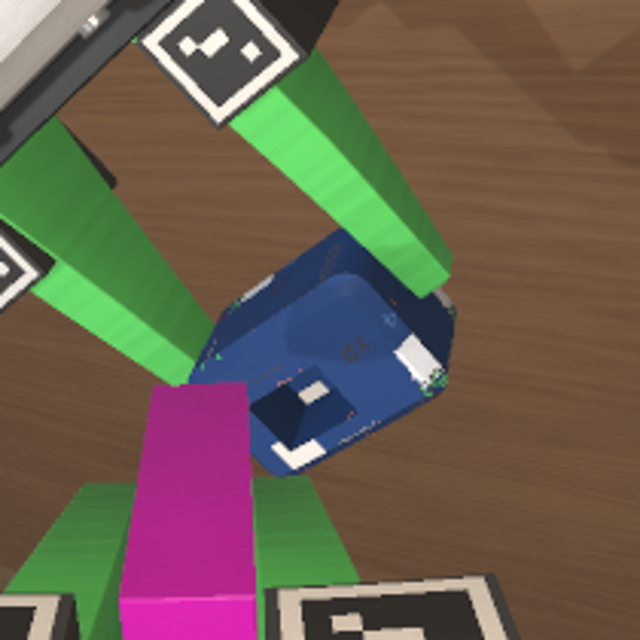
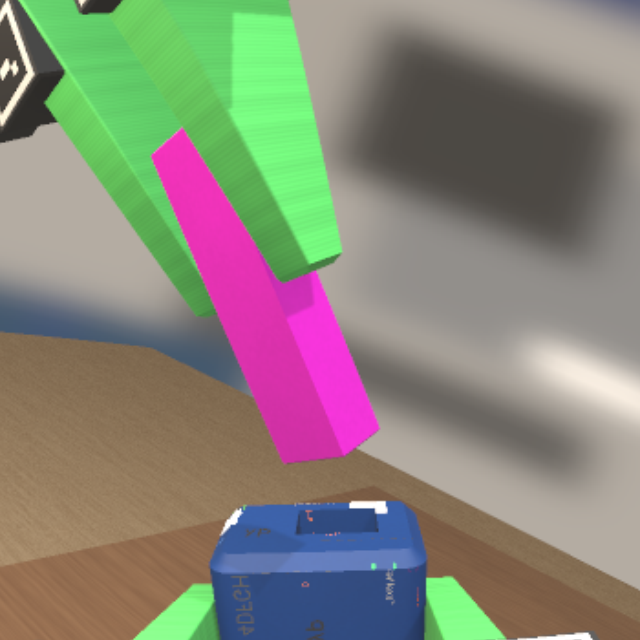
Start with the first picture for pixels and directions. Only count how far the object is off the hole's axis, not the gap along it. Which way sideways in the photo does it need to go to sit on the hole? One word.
right
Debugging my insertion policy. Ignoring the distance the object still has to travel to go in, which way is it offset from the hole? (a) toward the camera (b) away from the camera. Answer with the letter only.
a
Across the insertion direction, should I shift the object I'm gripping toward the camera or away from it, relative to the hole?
I should shift it away from the camera.
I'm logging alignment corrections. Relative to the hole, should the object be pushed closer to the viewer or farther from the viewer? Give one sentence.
It should be pushed farther from the viewer.
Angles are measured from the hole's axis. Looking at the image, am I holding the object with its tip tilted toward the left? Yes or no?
Yes
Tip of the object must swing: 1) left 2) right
2
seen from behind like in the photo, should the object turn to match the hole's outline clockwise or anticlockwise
anticlockwise
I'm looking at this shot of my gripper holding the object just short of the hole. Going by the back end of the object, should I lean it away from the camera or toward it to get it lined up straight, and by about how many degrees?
Away from the camera, 17°
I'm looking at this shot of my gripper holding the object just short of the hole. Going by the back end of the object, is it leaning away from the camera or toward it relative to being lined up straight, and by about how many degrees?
Toward the camera, 17°
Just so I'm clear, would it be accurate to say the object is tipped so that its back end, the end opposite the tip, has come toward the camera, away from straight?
Yes
